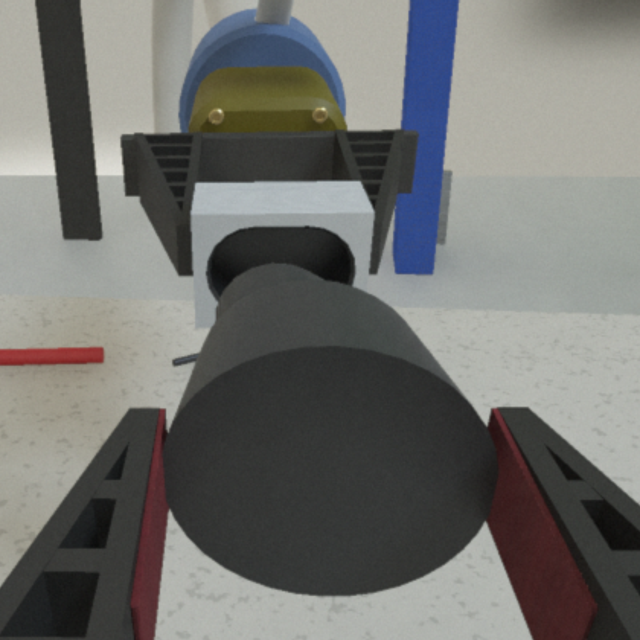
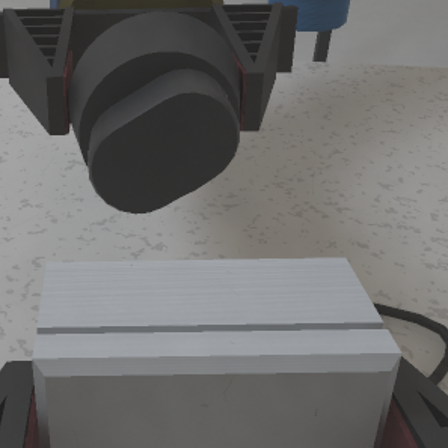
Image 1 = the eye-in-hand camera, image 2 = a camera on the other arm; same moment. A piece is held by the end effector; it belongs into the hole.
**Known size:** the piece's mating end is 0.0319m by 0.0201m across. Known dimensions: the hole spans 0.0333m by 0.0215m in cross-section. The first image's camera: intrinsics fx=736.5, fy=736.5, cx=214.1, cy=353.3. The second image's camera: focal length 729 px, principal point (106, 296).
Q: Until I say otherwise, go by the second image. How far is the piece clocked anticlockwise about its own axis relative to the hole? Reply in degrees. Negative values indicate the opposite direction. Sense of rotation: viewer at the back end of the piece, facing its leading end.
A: -31
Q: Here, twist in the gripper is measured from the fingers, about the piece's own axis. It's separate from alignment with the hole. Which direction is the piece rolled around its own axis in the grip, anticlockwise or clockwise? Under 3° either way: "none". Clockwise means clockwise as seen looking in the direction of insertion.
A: Clockwise
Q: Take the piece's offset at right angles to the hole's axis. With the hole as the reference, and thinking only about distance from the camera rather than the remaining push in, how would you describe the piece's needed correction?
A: Further from the camera
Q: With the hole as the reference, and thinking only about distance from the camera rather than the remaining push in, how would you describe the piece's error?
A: Closer to the camera than the target
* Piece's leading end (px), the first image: (304, 330)
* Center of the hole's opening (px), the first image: (280, 273)
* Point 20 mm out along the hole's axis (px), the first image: (285, 312)
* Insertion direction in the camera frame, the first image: [0.03, -0.51, 0.86]
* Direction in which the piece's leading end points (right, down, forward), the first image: [0.03, -0.51, 0.86]
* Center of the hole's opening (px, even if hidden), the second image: (191, 347)
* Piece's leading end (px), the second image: (163, 155)
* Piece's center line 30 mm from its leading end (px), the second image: (155, 110)
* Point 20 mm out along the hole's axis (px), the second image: (180, 280)
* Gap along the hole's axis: 49 mm
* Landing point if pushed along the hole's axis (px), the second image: (185, 278)
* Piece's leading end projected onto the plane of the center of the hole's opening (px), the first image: (287, 226)
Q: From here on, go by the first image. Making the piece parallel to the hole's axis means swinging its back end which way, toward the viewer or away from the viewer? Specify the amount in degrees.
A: 0°
